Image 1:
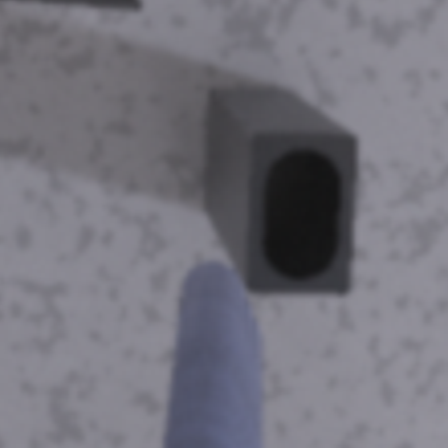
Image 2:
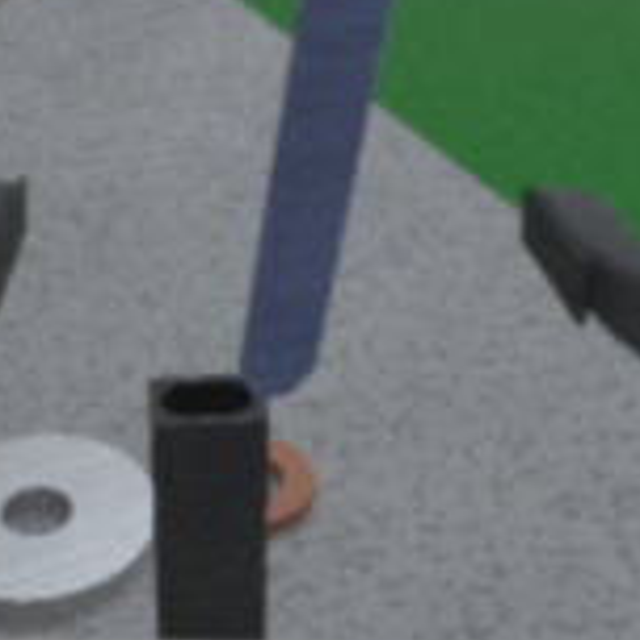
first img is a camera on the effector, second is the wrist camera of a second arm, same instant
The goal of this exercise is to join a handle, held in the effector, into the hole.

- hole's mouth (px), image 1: (301, 214)
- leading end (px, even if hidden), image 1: (222, 304)
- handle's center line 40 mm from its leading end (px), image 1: (215, 425)
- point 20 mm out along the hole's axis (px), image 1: (321, 238)
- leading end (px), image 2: (273, 387)
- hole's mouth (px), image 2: (207, 398)
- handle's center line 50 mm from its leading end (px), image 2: (334, 62)
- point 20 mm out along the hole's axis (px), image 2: (206, 280)
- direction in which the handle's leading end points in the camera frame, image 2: [-0.11, 0.84, 0.54]
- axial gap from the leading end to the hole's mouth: 8 mm
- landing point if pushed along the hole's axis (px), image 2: (272, 432)
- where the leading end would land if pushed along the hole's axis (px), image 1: (217, 293)

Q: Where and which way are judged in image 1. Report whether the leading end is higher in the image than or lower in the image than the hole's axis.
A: lower

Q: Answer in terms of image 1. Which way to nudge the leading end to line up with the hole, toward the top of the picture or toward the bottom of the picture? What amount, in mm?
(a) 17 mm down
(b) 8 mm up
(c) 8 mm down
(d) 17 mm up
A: b

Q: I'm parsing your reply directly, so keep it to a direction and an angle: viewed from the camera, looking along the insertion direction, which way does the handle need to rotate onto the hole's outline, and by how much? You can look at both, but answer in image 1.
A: clockwise 24.7°

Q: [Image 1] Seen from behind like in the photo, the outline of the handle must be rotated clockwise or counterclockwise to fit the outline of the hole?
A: clockwise

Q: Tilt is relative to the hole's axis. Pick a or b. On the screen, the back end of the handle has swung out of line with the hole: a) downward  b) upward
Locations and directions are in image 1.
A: a

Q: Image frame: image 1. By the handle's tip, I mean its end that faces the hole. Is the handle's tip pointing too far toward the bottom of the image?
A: No

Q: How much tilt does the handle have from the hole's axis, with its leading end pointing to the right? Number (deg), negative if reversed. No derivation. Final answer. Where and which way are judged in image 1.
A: 4.4

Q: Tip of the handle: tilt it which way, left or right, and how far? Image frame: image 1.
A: 4.4° to the left

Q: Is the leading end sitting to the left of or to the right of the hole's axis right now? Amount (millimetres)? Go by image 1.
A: left, 8 mm

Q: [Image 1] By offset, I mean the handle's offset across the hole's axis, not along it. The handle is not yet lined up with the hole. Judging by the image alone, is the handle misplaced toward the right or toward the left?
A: Toward the left
